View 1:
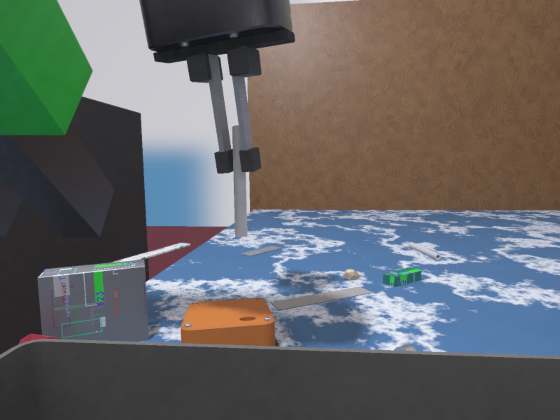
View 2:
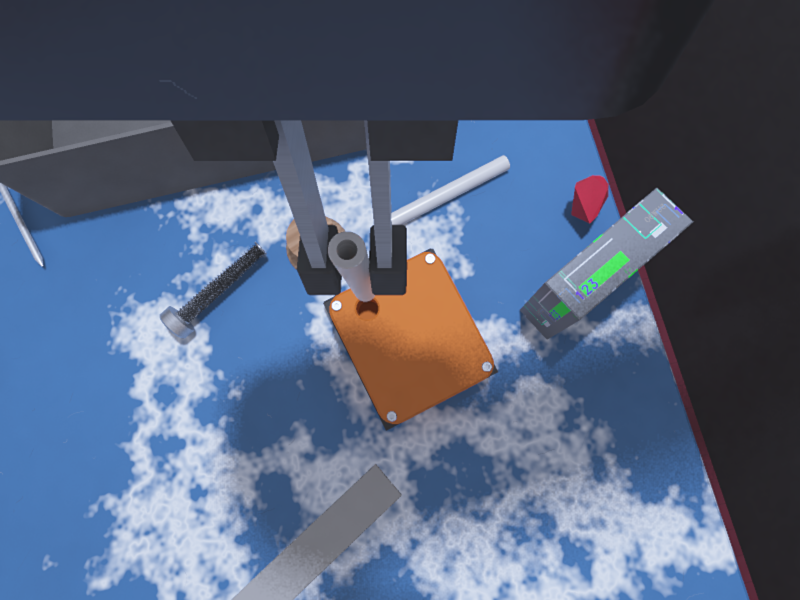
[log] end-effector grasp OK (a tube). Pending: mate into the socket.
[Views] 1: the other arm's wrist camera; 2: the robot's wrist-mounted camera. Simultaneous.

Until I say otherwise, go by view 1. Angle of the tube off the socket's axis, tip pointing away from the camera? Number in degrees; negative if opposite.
-1
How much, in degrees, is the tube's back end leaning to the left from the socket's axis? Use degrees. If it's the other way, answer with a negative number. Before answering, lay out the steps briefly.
Tip at (241, 236)
50 mm back along its center line: (239, 167)
If it were straight, that would be at (239, 167)
The difference has a component of 0.0 px to the right
At about 1.39 px/mm, that's 0.0 / 1.39 = 0.0 mm
Its back end leans asin(0.0 / 50) = 0° that way
Answer: 0
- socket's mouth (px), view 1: (247, 318)
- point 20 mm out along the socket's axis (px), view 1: (246, 290)
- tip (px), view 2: (365, 290)
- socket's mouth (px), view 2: (367, 308)
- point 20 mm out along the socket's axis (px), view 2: (364, 303)
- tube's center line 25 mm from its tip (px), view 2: (361, 281)
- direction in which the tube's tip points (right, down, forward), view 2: [-0.02, 0.10, 0.99]
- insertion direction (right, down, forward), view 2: [-0.01, 0.12, 0.99]
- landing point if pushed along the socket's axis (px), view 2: (372, 306)
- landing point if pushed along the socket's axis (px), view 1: (243, 318)
